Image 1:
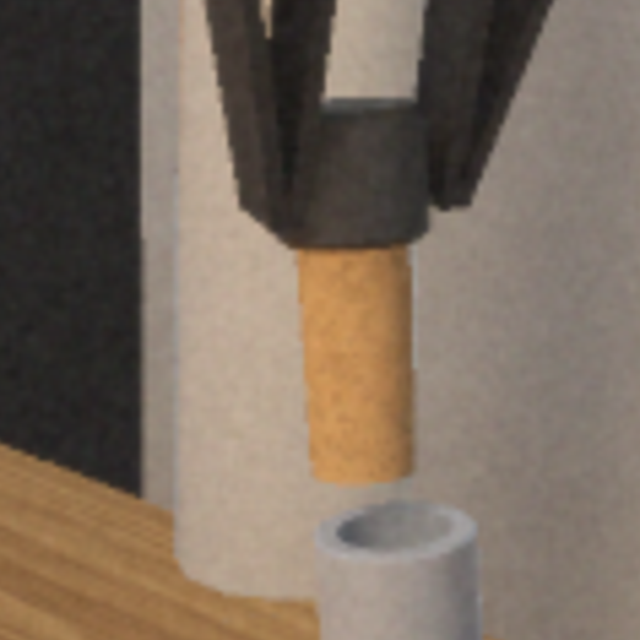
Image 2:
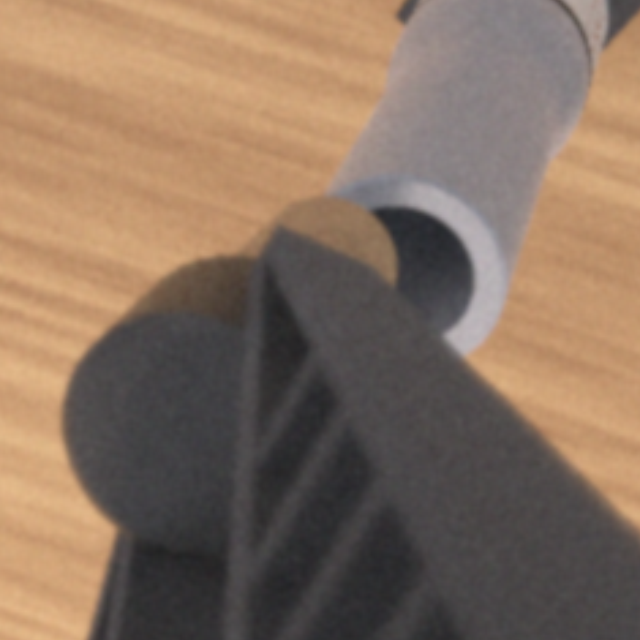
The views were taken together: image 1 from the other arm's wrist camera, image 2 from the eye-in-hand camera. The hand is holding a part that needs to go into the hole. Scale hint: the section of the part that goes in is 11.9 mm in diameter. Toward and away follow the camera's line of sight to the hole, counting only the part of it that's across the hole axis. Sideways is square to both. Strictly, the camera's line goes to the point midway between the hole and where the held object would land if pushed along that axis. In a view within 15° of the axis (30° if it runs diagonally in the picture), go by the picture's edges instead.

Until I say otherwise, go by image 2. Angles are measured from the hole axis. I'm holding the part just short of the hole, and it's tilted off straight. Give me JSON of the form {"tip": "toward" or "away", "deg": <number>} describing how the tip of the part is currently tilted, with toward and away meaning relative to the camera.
{"tip": "away", "deg": 4}
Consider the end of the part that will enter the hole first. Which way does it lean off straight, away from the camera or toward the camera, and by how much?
Away from the camera, 4°
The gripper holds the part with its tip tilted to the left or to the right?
The tip is tilted to the right.
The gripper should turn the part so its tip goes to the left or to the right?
So the tip goes to the left.
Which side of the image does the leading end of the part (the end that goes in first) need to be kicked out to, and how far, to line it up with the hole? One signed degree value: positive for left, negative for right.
4°
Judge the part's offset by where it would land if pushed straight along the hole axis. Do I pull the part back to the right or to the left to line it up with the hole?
right
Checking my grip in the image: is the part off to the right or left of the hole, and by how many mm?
Left, 5.7 mm
